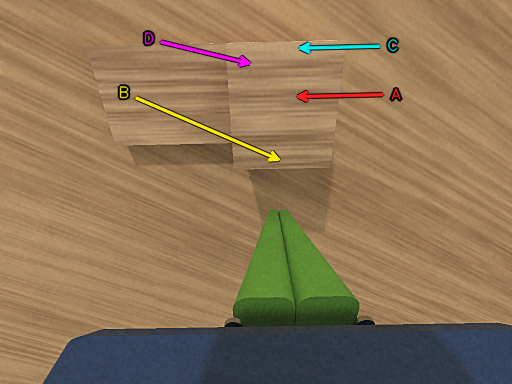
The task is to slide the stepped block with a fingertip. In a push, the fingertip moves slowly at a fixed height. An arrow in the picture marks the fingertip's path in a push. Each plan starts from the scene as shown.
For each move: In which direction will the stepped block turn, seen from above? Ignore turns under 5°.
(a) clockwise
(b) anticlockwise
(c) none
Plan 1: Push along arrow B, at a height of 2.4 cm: b
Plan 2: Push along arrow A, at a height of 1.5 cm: c
